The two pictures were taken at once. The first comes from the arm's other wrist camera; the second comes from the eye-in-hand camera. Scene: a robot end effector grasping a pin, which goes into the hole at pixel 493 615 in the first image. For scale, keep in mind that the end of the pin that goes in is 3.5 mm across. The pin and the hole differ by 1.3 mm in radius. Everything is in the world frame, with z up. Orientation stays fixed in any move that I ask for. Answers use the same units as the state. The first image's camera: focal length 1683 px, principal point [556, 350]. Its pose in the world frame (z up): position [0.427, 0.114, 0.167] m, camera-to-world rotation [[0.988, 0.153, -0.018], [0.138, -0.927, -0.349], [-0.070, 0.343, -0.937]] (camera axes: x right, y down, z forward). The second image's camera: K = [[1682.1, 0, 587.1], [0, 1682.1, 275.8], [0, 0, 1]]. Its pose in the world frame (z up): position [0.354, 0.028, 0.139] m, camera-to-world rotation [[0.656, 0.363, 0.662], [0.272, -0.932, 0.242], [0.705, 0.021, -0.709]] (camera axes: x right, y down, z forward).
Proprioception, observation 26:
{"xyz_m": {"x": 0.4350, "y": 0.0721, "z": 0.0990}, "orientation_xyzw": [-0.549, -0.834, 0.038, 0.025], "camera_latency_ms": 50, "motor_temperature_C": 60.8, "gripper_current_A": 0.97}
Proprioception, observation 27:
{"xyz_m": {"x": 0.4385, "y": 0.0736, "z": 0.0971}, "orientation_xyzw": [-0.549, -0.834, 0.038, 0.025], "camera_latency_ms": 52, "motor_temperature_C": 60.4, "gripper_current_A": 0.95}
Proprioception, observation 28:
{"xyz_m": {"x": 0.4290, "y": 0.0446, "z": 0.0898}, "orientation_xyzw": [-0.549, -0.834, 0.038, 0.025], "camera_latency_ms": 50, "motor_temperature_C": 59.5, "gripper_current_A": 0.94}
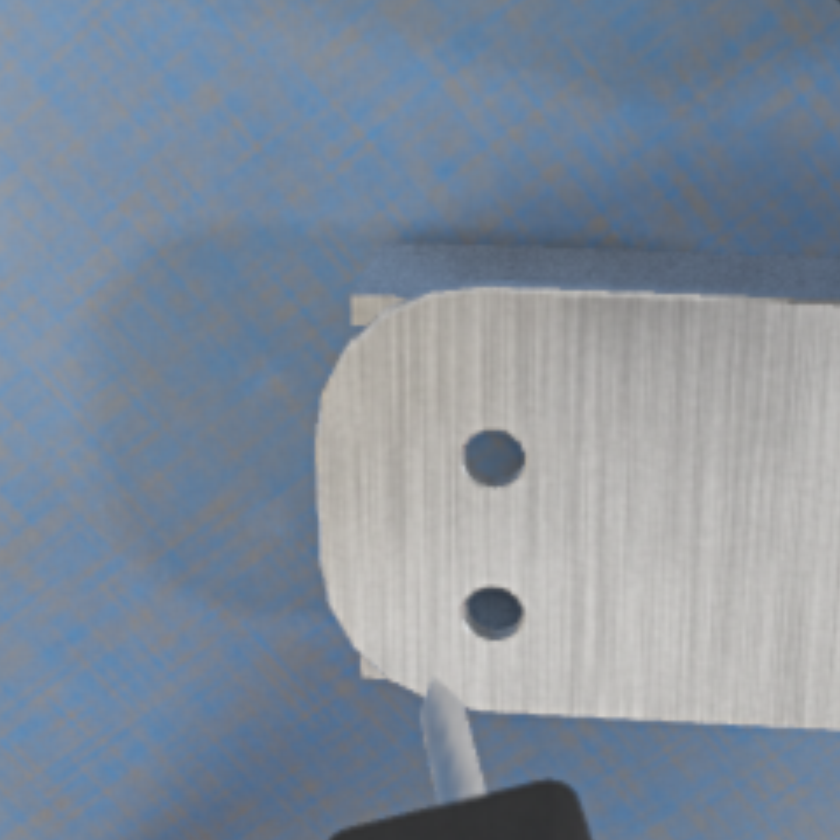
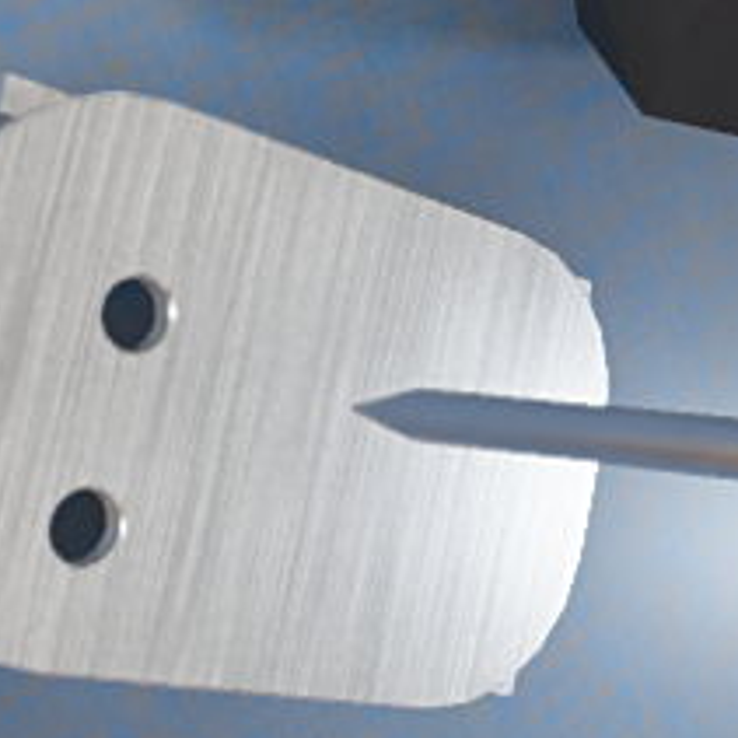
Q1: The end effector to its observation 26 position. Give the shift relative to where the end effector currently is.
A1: {"x": 0.0060, "y": 0.0275, "z": 0.0092}
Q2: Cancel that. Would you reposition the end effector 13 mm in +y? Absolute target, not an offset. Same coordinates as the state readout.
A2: {"x": 0.4290, "y": 0.0576, "z": 0.0898}
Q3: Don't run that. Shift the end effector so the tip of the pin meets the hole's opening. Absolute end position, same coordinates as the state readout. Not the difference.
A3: {"x": 0.4318, "y": 0.0333, "z": 0.0584}
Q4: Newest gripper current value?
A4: 0.94 A
